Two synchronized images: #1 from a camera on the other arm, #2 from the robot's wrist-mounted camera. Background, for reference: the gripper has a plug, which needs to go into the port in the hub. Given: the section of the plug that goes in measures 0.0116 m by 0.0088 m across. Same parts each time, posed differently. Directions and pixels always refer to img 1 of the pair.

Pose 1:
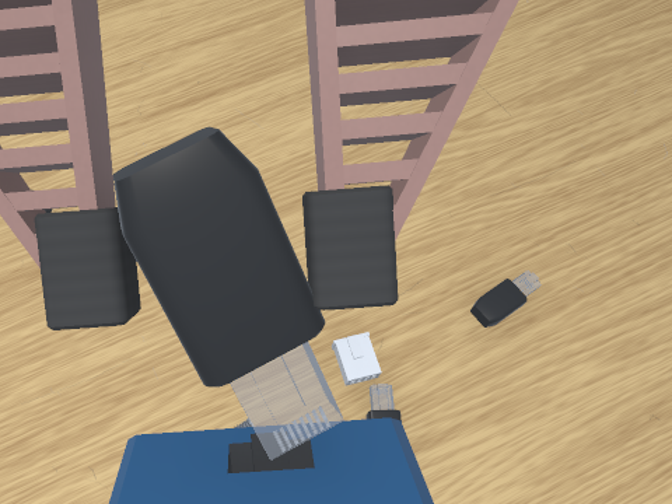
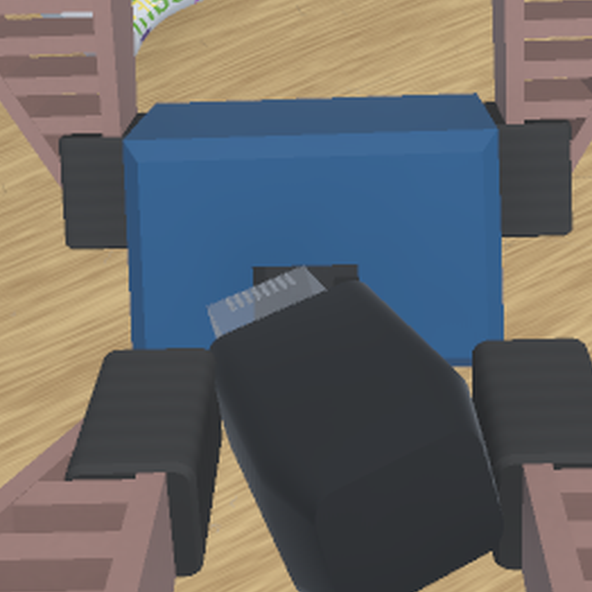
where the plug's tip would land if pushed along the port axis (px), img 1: [301, 452]

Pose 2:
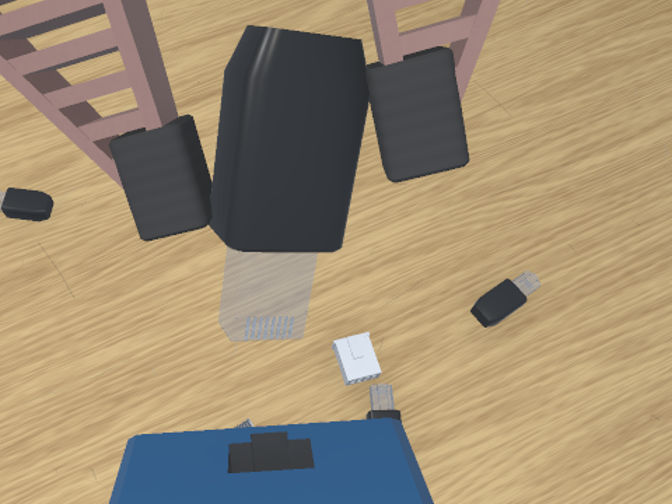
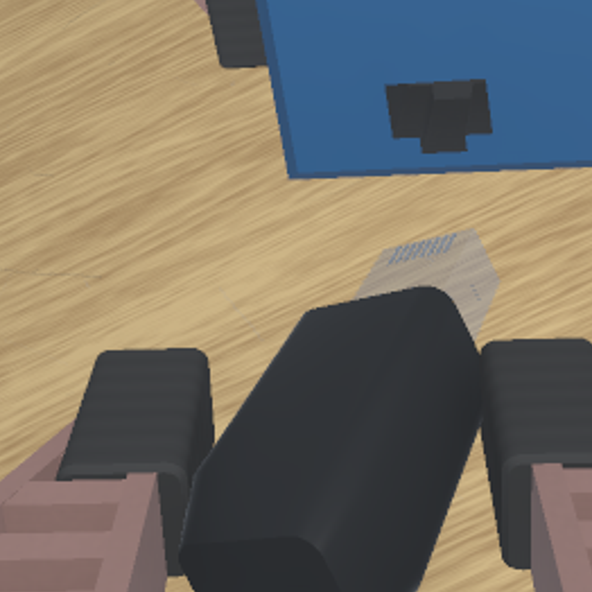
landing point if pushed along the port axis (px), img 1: [266, 412]

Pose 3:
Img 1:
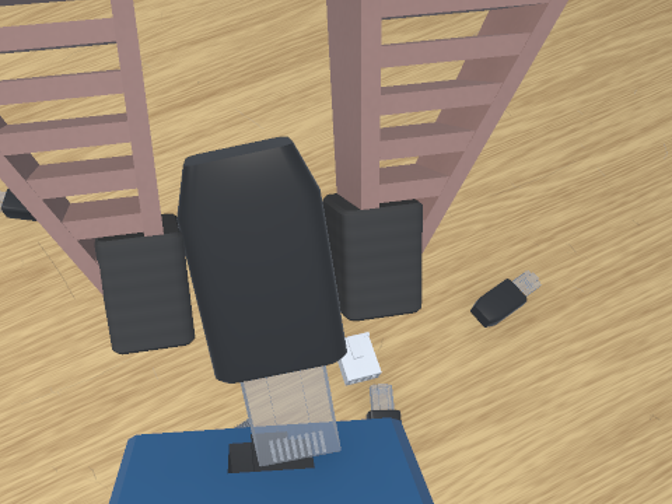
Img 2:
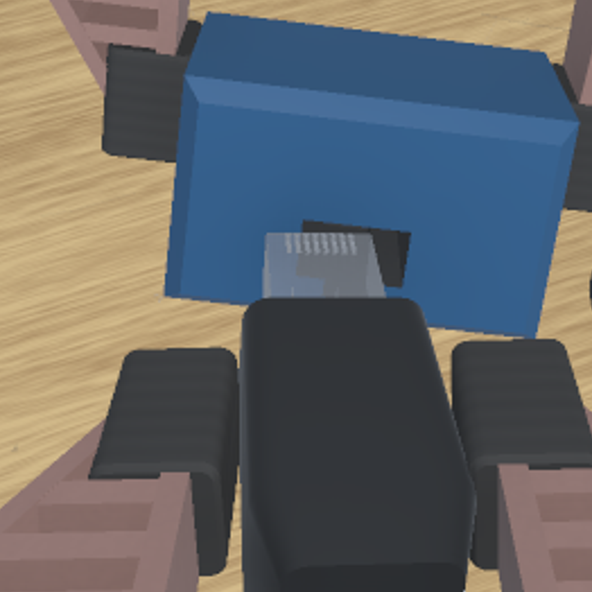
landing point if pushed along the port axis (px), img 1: [298, 451]
